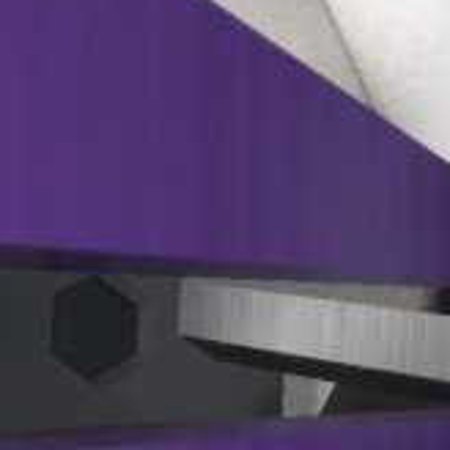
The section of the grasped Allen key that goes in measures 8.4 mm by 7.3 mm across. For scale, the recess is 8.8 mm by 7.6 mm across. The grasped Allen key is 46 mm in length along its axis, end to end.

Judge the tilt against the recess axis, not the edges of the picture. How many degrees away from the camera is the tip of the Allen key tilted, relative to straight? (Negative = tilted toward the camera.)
-4°
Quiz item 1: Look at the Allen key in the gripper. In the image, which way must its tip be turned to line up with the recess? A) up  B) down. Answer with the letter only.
B
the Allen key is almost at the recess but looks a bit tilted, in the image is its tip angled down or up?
its tip is angled up.
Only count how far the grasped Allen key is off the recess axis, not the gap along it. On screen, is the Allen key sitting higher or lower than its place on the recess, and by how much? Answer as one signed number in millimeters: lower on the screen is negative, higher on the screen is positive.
+1.0 mm
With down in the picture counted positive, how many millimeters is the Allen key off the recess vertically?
-1.0 mm
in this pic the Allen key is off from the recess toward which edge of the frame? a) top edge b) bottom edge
a
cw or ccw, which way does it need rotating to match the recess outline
cw
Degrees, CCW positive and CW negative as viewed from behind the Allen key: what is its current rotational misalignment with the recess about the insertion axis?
4°
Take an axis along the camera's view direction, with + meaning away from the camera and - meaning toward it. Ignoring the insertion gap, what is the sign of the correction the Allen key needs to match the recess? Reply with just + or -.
+
